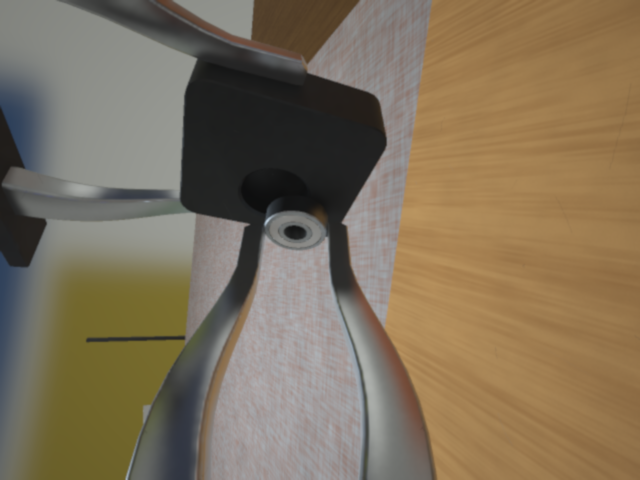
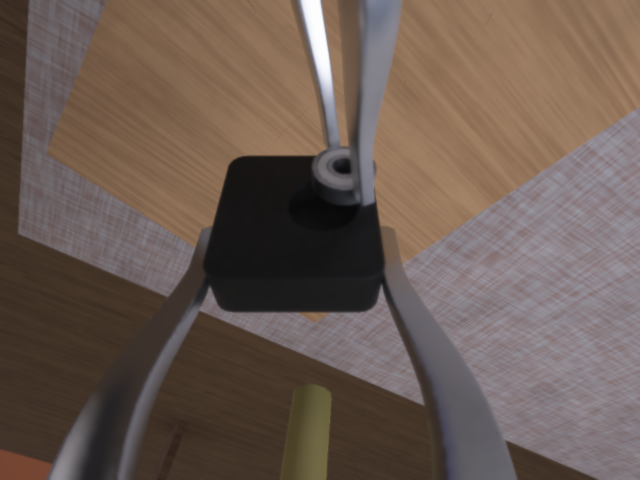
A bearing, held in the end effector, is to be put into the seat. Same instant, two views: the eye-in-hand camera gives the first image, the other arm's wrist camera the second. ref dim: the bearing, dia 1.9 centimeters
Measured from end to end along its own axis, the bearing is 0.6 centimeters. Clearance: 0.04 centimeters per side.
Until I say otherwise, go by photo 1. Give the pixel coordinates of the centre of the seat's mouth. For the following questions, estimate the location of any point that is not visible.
(274, 195)
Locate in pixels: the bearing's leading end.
(297, 216)
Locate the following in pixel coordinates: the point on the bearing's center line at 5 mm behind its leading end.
(295, 229)
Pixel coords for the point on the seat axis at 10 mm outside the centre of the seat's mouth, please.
(272, 221)
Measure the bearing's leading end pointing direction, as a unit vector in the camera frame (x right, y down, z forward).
[0.06, -0.80, 0.60]
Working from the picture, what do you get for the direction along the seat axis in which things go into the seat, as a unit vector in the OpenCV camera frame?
[-0.01, -0.80, 0.60]
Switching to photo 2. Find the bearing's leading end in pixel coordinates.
(342, 182)
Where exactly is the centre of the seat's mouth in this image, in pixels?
(322, 203)
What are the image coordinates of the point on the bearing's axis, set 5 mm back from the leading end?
(344, 169)
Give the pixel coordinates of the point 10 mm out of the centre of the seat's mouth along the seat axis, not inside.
(323, 176)
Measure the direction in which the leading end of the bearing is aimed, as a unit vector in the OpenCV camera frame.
[-0.02, 0.61, 0.80]
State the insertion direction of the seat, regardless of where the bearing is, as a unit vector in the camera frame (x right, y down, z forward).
[0.00, 0.66, 0.75]
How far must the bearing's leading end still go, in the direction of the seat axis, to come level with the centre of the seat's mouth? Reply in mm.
0.8 mm
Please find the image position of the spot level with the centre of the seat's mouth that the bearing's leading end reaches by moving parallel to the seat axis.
(342, 184)
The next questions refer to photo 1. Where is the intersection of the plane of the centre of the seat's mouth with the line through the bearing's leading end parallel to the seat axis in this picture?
(297, 214)
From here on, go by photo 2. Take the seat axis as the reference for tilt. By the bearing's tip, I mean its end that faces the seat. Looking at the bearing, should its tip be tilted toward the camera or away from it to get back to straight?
toward
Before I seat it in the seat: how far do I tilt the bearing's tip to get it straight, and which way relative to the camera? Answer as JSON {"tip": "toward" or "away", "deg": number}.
{"tip": "toward", "deg": 4}
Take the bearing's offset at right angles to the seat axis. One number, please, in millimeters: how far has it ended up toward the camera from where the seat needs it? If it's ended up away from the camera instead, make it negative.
-9.0 mm
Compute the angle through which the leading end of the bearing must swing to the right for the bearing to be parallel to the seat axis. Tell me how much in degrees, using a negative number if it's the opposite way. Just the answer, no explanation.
1
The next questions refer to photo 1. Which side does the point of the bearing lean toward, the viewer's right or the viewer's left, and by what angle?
The viewer's right, 4°
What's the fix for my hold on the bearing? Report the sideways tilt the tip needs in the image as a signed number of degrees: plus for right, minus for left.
-4°
